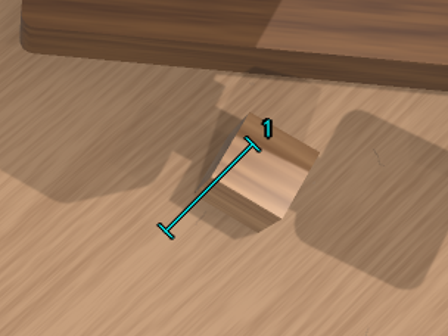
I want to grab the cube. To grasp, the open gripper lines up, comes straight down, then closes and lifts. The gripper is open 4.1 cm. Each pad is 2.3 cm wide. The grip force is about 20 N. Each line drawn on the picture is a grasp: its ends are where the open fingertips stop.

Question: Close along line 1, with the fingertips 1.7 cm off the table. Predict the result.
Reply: A finger hits the cube on the way in.
